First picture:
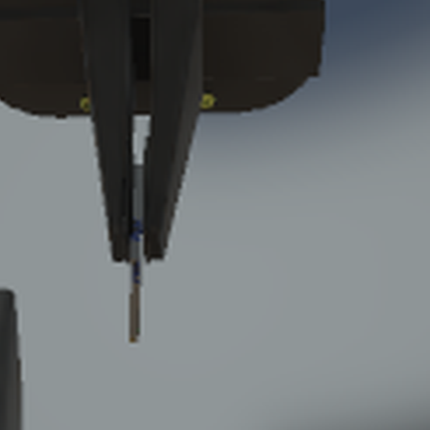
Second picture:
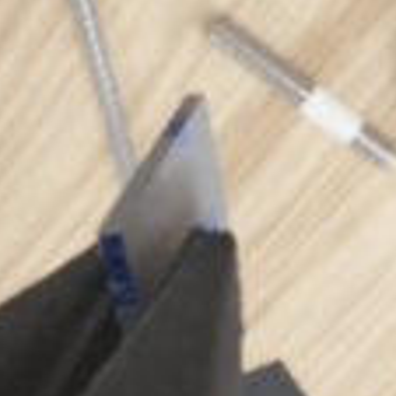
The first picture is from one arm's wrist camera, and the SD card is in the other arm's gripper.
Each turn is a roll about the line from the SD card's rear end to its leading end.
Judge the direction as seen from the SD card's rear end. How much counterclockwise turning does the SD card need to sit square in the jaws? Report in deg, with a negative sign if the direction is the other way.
-5

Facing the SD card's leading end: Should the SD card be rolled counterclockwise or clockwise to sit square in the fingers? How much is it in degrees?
Counterclockwise, 5°

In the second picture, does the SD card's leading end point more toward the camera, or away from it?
Away
